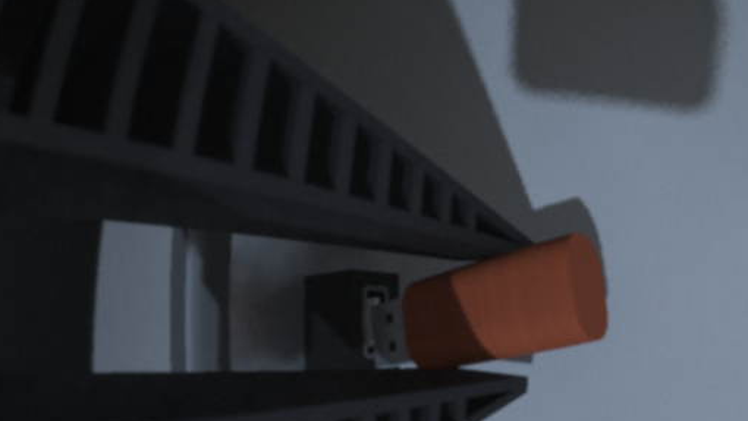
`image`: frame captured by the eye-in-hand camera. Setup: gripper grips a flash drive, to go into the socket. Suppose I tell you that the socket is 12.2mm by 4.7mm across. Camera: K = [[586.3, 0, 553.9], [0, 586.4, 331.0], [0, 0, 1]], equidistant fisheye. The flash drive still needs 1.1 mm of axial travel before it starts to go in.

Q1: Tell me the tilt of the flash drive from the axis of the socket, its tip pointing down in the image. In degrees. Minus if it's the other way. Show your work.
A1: Tip at (380, 337)
30 mm back along its center line: (500, 307)
If it were straight, that would be at (503, 336)
The difference has a component of 28.8 px up in the image
At about 6.17 px/mm, that's 28.8 / 6.17 = 4.7 mm
Its tail end leans asin(4.7 / 30) = 9° that way, so its tip points down in the image
Answer: 9
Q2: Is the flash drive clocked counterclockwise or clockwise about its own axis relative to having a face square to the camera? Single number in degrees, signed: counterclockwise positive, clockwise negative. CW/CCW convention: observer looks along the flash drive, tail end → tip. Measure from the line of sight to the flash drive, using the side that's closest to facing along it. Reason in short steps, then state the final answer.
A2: Across its tip, its midline runs from (377, 307) to (383, 368)
Square to the camera, that would run from (373, 307) to (388, 367)
So it's rolled about 11° clockwise
Answer: -11
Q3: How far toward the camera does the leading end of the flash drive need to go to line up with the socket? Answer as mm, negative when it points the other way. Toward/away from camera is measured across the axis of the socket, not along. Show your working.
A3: Tip at (380, 337), socket at (376, 322)
Gap along the axis ≈ 1.1 mm
Pushed straight in, it lands at (376, 337)
Its miss has a component of 0.5 px away from the camera
Scale that way ≈ 3.82 px/mm
Offset = 0.5 / 3.82 = 0.1 mm
Answer: 0.1
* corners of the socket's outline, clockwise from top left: (366, 290), (384, 291), (385, 353), (367, 353)
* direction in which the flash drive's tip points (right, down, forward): [-0.84, 0.17, 0.52]
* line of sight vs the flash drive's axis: 42°
